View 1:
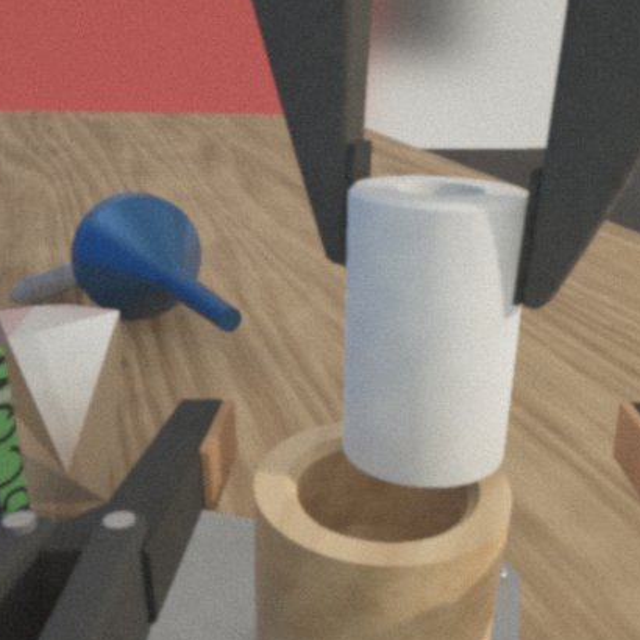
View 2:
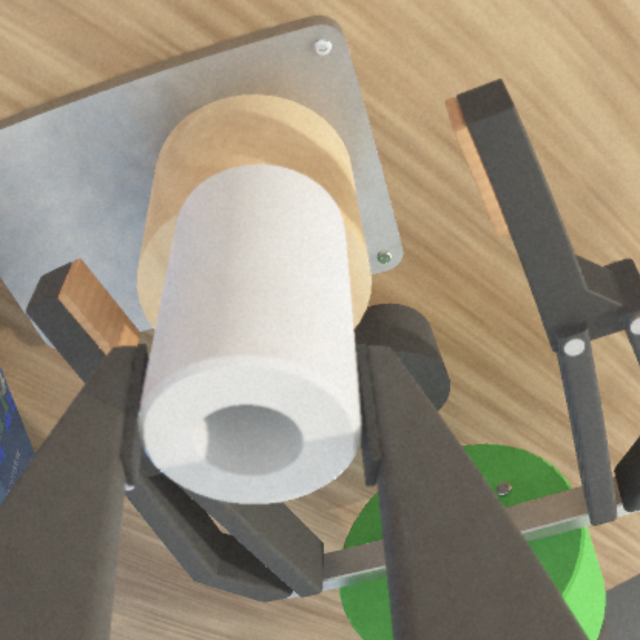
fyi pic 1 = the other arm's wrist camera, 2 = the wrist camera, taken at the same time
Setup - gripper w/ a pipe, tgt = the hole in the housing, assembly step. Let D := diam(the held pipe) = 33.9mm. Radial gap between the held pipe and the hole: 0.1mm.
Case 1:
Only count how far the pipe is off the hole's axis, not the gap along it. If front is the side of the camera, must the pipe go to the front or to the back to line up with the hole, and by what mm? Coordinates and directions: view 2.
To the back, 15.0 mm.
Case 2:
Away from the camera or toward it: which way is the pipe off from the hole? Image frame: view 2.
toward
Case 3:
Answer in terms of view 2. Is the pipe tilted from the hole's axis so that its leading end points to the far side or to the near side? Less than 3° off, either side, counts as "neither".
neither
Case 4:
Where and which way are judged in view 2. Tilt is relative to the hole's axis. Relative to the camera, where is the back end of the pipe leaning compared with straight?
Toward the camera
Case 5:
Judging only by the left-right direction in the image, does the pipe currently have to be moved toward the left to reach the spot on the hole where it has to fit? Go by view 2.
Yes
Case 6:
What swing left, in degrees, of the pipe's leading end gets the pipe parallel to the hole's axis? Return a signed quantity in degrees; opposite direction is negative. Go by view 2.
2
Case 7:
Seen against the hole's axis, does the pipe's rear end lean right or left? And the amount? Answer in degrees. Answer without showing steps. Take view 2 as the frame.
2° left
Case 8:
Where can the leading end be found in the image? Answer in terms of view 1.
(422,445)
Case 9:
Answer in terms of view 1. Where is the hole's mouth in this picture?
(383,481)
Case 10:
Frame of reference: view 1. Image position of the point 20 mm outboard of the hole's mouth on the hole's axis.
(390,391)
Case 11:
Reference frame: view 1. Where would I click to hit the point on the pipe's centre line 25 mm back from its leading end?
(430,334)
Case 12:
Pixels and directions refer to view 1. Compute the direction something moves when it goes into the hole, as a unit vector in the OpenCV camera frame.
[-0.06, 0.90, 0.43]
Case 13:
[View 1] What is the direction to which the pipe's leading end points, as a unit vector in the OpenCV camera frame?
[-0.04, 0.92, 0.38]
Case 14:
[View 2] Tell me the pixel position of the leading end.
(260,237)
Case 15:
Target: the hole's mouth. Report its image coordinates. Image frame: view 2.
(254,290)
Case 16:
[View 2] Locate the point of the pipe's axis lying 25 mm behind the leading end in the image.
(255,318)
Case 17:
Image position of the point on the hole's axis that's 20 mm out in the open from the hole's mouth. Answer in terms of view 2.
(254,356)
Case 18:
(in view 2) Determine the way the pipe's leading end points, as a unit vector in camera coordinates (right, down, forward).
[0.04, -0.71, 0.70]
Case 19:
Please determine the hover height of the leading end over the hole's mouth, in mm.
1.3
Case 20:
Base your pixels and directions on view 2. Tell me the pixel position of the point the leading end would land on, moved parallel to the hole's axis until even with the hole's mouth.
(260,233)
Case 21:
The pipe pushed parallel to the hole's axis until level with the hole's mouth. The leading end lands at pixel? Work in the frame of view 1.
(421,450)
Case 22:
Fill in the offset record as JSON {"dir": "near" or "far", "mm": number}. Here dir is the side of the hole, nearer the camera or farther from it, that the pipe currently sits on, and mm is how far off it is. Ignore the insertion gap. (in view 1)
{"dir": "far", "mm": 13.2}
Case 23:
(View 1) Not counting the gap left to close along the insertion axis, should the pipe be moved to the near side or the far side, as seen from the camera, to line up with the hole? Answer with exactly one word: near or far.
near
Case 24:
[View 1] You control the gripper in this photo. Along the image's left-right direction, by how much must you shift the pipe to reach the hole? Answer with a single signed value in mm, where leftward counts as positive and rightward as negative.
+7.3 mm
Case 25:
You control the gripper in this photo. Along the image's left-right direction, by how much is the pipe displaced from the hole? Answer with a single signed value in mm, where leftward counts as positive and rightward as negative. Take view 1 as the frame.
-7.3 mm
